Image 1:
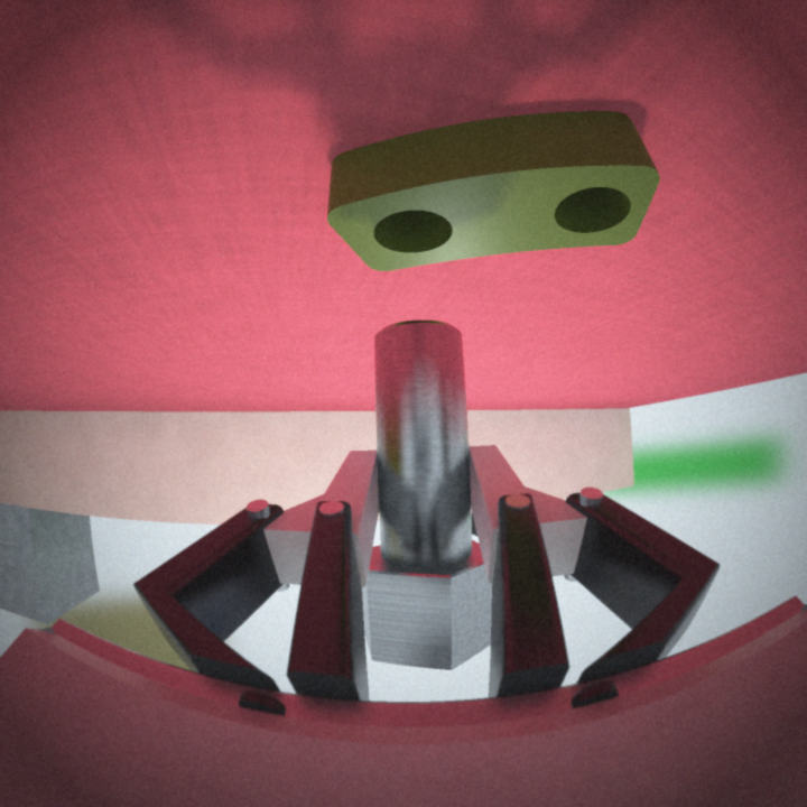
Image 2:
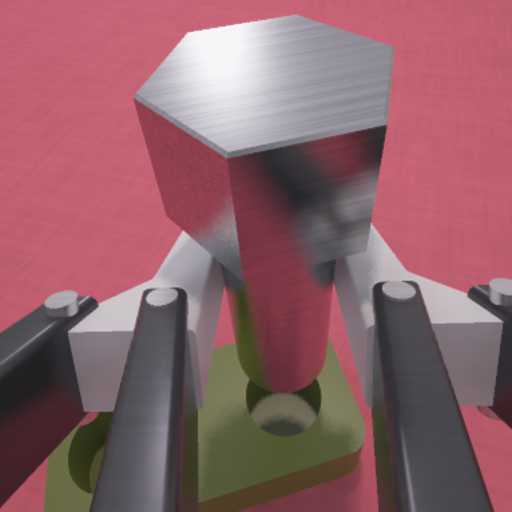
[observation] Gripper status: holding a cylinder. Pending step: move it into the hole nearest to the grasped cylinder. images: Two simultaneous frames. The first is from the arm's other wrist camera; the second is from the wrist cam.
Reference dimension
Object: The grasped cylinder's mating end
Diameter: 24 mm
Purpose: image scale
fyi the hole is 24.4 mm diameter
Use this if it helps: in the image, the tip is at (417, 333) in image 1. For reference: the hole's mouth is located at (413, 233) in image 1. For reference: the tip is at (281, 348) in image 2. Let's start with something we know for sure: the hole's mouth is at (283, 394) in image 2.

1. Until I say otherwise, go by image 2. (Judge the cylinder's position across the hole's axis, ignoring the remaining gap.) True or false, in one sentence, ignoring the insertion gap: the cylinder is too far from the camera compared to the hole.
False, it is not too far from the camera.
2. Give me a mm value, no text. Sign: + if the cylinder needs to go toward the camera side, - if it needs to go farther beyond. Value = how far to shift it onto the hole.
-1.3
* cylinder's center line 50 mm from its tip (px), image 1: (425, 519)
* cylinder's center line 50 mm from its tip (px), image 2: (276, 227)
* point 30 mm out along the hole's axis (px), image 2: (281, 350)
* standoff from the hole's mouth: 33.6 mm
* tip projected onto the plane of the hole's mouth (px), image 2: (283, 398)
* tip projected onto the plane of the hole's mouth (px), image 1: (412, 230)
